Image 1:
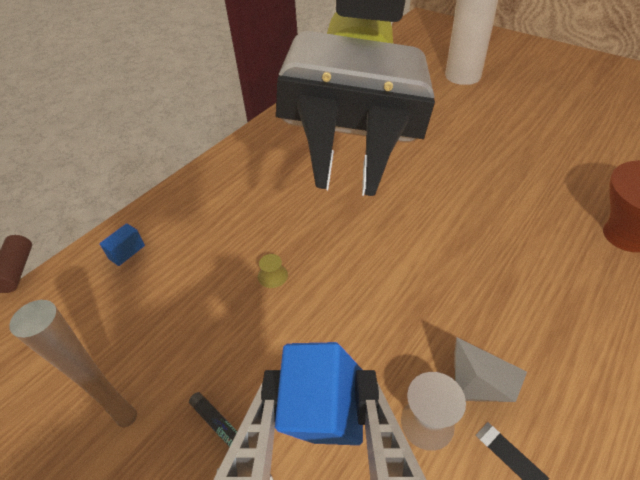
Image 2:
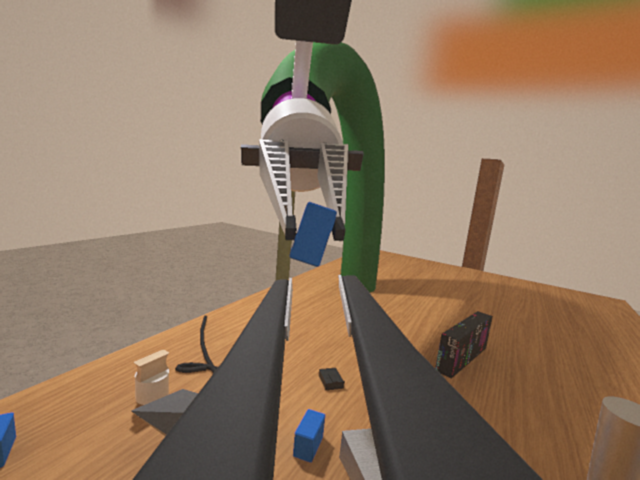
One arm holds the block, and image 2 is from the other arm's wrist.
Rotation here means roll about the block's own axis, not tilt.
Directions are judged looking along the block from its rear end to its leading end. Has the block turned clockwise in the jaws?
no
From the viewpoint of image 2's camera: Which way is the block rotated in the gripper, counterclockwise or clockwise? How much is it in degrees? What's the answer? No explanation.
clockwise, 17.6°
